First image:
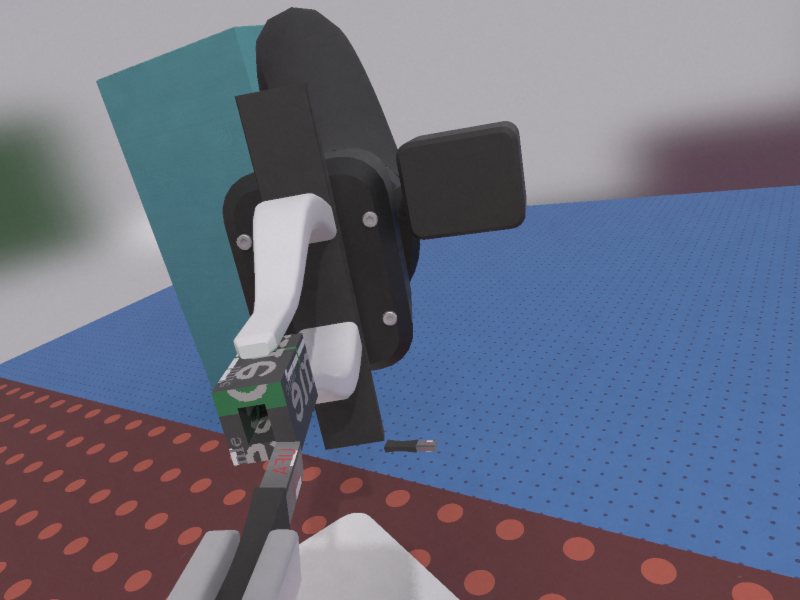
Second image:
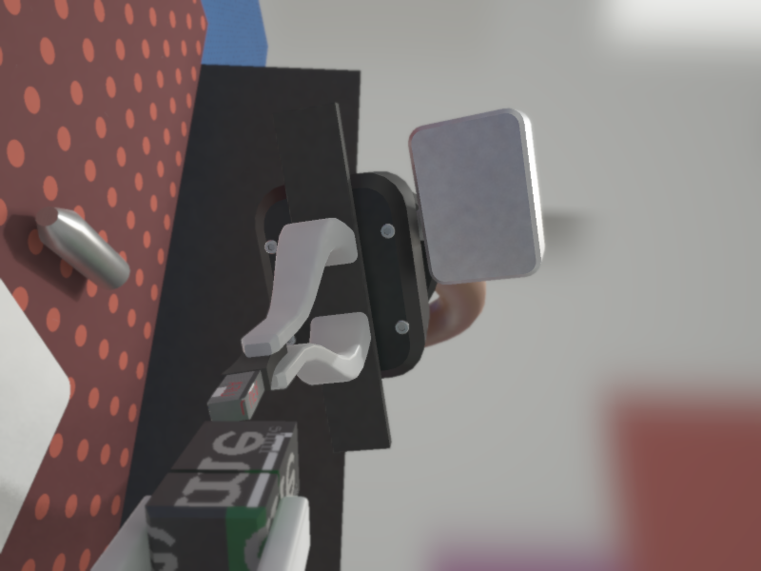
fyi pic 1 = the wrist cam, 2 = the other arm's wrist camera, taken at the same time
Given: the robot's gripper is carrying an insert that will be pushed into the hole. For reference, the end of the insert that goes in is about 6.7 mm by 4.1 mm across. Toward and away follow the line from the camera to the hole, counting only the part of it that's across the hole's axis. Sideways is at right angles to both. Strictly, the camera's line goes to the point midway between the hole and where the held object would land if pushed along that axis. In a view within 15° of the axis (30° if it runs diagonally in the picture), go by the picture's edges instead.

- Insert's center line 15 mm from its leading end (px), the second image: [247, 380]
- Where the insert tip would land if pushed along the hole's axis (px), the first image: [295, 443]
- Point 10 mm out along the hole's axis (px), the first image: [241, 456]
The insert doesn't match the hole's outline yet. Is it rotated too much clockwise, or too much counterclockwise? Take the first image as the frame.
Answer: It's rotated too much clockwise.
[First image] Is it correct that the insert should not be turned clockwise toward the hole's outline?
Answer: Yes
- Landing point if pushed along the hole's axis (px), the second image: [220, 423]
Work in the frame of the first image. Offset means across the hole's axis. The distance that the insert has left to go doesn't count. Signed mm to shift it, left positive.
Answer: 7.6 mm
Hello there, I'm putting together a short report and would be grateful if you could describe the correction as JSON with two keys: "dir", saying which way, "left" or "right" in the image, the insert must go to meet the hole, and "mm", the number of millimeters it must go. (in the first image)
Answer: {"dir": "left", "mm": 7.6}
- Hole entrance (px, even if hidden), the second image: [252, 455]
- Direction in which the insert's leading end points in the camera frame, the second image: [0.02, 0.19, -0.98]
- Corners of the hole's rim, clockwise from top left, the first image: [237, 408], [264, 403], [275, 440], [248, 445]
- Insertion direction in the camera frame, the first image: [0.01, -0.32, 0.95]
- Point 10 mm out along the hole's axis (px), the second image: [266, 427]
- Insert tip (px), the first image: [290, 457]
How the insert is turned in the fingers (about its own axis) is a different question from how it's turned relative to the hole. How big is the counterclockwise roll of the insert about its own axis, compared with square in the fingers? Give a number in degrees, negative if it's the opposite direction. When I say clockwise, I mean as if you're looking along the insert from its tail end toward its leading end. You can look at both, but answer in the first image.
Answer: -0.1
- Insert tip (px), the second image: [228, 411]
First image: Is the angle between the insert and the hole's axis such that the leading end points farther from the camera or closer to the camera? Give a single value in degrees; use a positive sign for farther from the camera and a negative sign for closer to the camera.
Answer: -2.6
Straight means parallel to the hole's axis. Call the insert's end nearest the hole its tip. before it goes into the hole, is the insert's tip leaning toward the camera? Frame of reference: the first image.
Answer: yes
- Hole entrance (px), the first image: [256, 424]
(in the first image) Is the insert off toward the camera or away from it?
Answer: away
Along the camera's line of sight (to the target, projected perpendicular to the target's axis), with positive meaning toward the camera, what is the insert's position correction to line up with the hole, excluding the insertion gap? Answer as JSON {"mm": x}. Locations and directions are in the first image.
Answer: {"mm": 1.0}
